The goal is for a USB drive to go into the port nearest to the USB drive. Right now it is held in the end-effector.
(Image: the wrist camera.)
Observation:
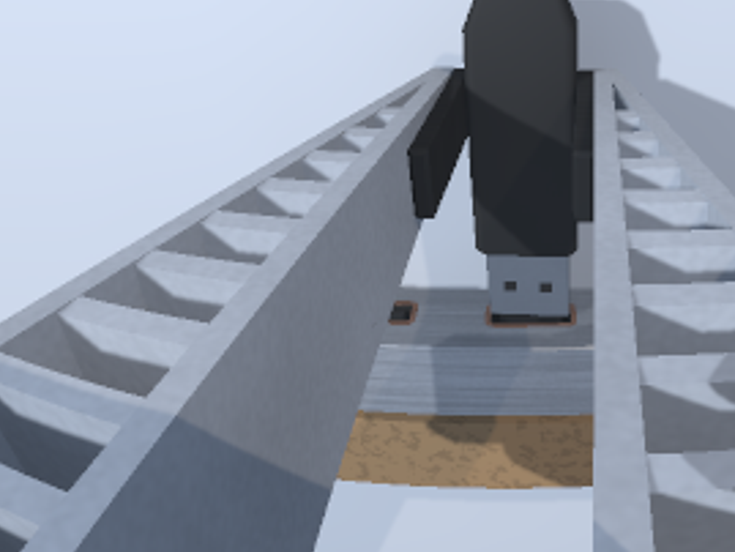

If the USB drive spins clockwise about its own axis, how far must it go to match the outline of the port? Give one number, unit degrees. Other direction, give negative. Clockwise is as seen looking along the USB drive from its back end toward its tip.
-5
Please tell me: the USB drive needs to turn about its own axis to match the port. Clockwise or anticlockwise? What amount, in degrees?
anticlockwise, 5°
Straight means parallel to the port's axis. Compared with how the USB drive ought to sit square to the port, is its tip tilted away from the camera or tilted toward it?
Away from the camera
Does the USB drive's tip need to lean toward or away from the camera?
It needs to lean toward the camera.
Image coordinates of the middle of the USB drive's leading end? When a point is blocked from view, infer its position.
(530, 306)
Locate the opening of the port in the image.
(530, 314)
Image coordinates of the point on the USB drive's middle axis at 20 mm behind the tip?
(525, 196)
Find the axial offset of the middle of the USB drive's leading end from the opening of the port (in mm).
2 mm
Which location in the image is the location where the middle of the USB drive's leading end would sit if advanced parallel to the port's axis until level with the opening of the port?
(530, 314)
